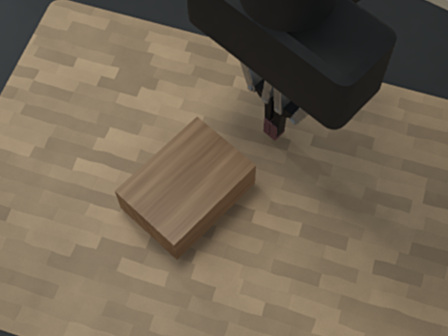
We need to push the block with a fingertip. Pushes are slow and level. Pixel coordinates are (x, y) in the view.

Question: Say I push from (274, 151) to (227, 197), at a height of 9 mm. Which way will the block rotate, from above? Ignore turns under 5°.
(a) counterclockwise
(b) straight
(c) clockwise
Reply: c
